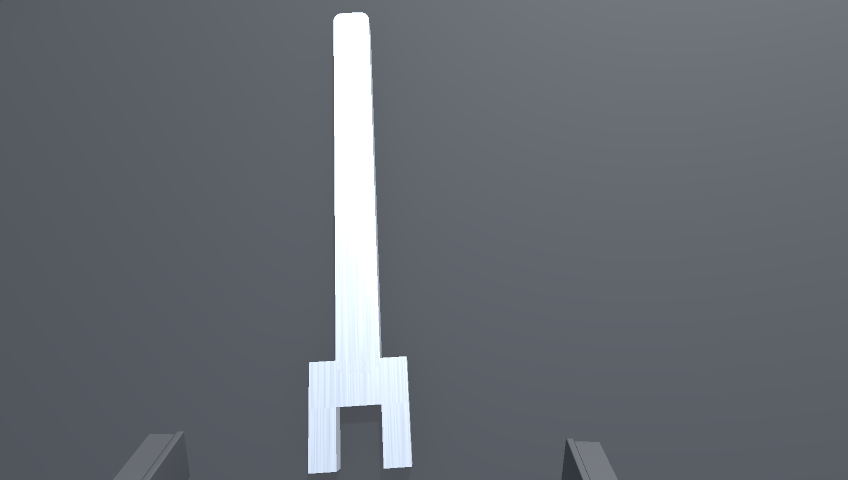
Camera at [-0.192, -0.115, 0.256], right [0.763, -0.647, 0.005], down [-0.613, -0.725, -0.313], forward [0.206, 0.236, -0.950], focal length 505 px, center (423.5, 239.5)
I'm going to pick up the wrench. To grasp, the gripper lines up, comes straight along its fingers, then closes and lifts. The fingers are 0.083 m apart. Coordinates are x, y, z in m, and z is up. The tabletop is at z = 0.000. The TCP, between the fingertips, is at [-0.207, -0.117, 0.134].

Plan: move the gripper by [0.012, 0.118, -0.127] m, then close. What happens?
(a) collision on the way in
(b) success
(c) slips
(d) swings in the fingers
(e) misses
a
